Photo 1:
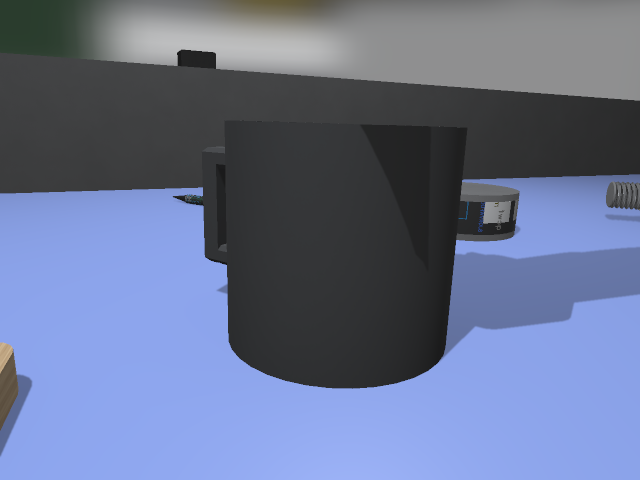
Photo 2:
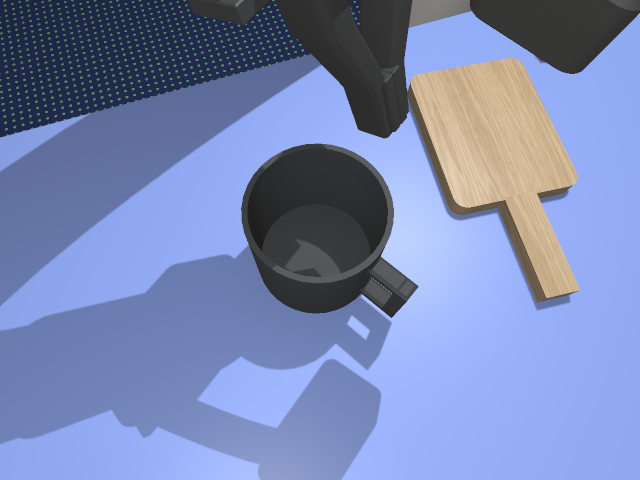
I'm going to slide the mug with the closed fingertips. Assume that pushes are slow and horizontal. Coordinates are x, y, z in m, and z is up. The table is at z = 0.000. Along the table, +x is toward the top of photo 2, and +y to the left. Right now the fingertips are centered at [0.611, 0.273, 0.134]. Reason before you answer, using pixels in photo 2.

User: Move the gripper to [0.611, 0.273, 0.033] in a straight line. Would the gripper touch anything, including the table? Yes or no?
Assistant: Path of the gripper's tip: [383, 119] to [361, 206]
Height above the table: 0.134 m to 0.033 m
After 0.048 m, a finger hits the mug at [358, 161].
Answer: Yes
